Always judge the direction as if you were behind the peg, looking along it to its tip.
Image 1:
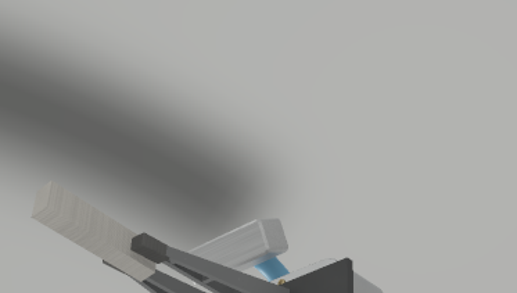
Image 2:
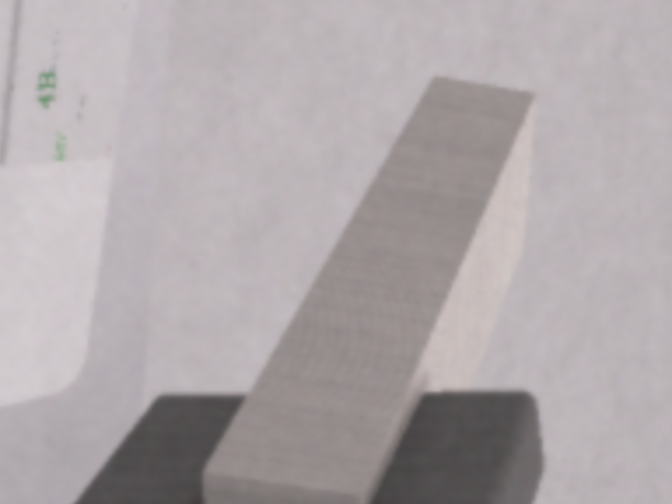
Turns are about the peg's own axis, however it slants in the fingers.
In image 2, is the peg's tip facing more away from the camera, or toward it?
Away
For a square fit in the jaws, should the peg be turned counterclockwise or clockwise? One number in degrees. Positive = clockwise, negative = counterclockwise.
-11
